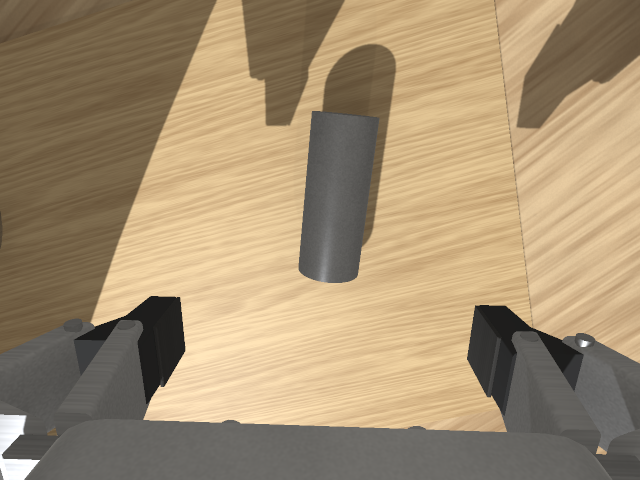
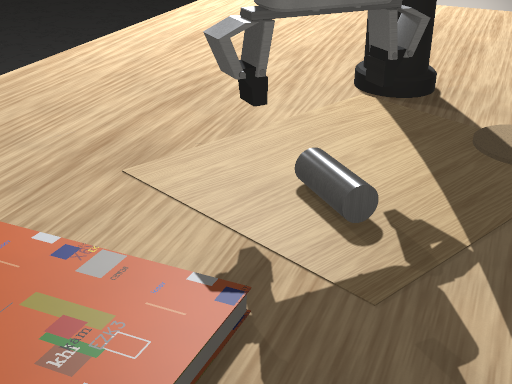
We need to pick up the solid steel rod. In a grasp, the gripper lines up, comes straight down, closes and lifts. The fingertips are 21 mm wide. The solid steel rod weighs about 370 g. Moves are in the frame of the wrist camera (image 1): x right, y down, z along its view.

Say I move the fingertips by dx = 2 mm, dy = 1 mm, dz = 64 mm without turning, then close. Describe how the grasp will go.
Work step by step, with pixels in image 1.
Open fingertips: [229, 300] and [426, 305]
Their height above the table: 14 mm
Way in: clear.
Between the pads: nothing. They close 6 mm to the side of it.
Answer: The fingers miss it, and close on air.

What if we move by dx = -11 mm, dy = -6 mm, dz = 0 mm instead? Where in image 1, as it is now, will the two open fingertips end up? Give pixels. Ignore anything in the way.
[151, 305] and [438, 313]

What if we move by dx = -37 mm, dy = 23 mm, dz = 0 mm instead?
[74, 390] and [360, 399]

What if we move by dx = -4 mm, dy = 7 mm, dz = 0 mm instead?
[173, 343] and [460, 352]

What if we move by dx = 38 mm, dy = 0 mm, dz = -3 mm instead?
[293, 325] and [587, 334]

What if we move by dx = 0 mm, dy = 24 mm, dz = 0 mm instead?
[183, 394] and [470, 403]

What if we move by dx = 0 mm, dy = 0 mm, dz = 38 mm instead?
[211, 306] and [437, 312]

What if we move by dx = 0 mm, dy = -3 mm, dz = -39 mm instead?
[131, 343] and [528, 354]
